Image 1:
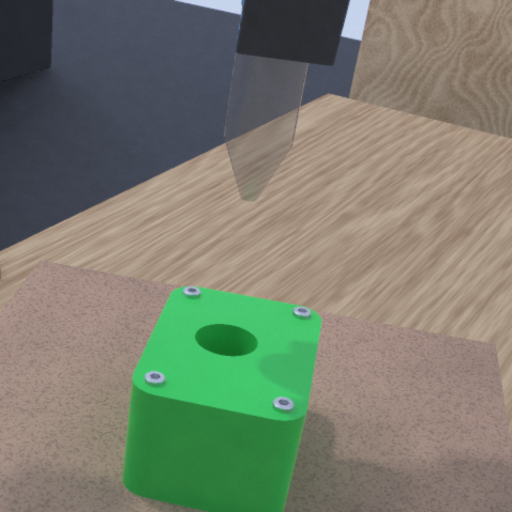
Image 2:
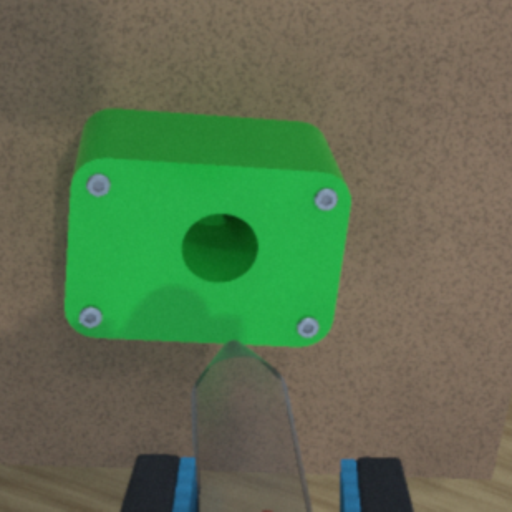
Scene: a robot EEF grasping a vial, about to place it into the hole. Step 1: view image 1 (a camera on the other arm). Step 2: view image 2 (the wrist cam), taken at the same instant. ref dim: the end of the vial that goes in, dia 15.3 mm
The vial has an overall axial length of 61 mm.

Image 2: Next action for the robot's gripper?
It's lined up and straight, so slide it straight in.
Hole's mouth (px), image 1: [226, 339]
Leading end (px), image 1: [248, 198]
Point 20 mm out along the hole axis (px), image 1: [238, 267]
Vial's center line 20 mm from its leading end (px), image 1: [263, 110]
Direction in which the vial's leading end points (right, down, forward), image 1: [-0.07, 0.82, 0.57]
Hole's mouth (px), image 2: [220, 248]
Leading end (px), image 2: [233, 349]
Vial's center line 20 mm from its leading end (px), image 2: [242, 424]
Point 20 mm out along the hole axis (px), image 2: [226, 298]
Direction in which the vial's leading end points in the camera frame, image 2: [-0.07, -0.33, 0.94]
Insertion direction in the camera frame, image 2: [-0.08, -0.33, 0.94]
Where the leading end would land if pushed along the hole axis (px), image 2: [220, 247]
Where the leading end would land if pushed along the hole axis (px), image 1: [225, 339]
